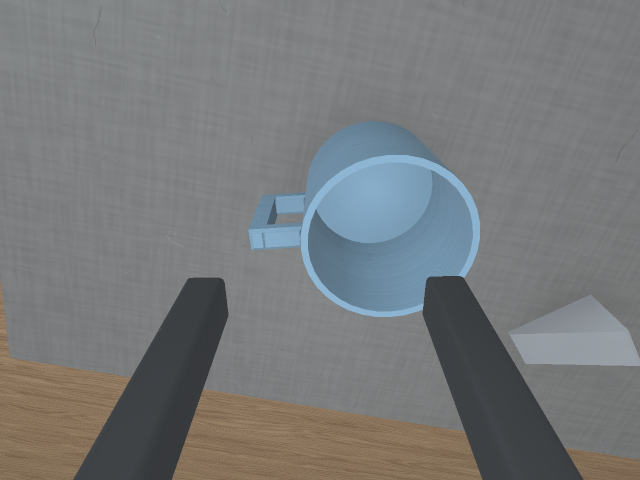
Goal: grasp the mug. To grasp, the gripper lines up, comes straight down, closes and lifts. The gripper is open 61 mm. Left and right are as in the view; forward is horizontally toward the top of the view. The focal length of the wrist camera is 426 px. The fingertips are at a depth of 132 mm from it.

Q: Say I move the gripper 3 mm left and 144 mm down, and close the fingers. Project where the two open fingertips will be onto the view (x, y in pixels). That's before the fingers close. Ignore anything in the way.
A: (270, 171) and (368, 170)

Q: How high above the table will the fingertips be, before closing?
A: 20 mm

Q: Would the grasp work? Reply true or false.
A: true

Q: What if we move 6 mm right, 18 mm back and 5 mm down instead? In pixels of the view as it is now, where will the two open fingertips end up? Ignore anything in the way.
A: (252, 335) and (432, 334)

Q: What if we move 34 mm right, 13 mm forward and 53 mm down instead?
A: (332, 200) and (481, 199)

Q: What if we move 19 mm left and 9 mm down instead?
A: (174, 283) and (359, 282)

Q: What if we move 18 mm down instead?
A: (237, 269) and (412, 268)

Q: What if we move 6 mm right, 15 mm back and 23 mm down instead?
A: (259, 297) and (422, 296)

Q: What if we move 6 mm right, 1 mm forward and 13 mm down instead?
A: (252, 273) and (434, 272)

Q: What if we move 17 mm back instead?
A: (232, 342) and (418, 341)
